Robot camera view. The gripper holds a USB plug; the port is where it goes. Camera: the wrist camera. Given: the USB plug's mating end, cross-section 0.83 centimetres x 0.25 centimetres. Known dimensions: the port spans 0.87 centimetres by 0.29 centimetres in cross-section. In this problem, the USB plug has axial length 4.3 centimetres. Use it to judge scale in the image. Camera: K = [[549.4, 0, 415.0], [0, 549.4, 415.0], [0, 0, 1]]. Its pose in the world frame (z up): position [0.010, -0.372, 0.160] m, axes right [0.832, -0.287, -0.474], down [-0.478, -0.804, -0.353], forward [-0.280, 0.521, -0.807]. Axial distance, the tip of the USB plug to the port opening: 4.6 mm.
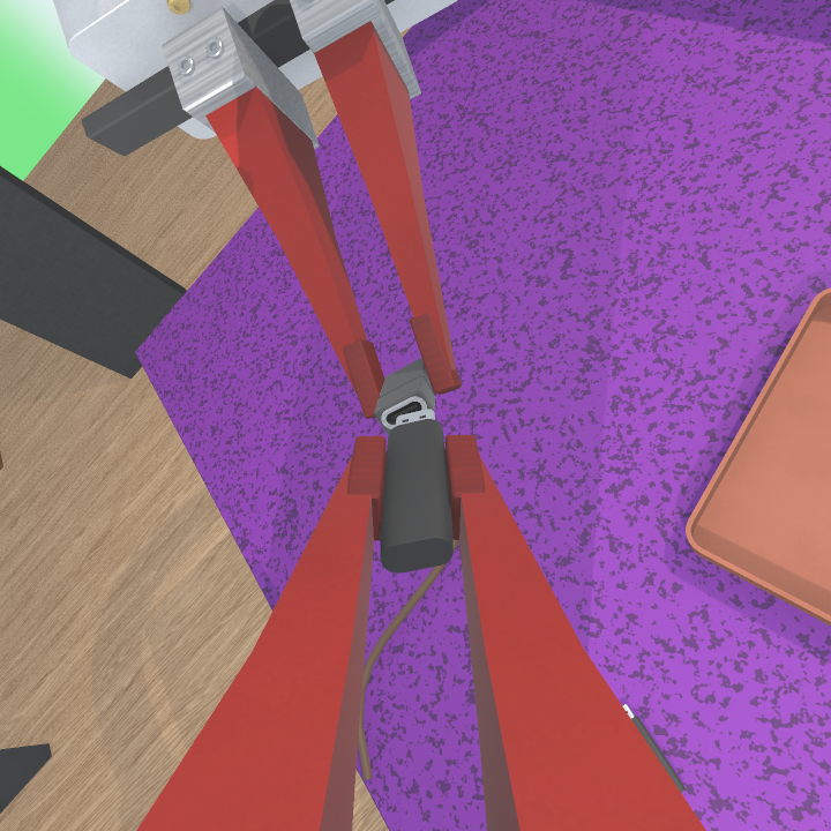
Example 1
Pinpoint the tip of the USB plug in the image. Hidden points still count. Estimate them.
(415, 416)

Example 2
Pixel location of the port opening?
(403, 413)

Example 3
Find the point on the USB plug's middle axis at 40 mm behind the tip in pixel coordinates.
(416, 542)

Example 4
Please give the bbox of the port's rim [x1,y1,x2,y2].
[386, 401, 421, 424]

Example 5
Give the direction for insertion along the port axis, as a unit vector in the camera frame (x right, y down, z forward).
[0.06, -0.42, 0.90]

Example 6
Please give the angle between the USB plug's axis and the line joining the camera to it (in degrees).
27°

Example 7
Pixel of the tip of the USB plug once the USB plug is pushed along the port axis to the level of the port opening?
(416, 407)

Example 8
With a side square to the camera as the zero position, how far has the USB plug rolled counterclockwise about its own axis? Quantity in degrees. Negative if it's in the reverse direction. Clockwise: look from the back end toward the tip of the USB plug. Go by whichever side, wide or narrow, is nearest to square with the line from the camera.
+14

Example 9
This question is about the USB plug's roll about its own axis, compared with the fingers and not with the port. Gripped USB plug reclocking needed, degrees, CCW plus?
-14°

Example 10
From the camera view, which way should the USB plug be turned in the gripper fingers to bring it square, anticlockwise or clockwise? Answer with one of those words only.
clockwise

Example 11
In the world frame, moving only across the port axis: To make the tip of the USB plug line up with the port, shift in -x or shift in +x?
-x

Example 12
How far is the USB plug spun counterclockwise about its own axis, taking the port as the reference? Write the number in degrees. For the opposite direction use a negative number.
-16

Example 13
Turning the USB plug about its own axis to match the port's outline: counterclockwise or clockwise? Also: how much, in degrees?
counterclockwise, 16°

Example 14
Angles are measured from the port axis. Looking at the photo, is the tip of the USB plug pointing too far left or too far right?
It's pointing too far left.

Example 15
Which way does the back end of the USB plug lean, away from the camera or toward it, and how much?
Away from the camera, 2 degrees.

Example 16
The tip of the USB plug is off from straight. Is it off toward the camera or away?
toward

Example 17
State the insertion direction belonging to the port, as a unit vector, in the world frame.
[0.00, 0.79, -0.61]

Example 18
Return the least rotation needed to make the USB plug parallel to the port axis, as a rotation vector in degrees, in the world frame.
[-4, -1, -2]

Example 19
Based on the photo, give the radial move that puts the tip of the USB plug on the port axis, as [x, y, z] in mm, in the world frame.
[-3.1, 0.2, 0.3]

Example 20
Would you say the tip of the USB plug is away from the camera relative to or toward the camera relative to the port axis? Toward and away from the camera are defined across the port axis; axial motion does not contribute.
toward

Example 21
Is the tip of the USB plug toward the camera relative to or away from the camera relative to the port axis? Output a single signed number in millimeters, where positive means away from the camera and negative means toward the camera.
-1.8

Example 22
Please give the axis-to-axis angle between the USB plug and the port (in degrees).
5°
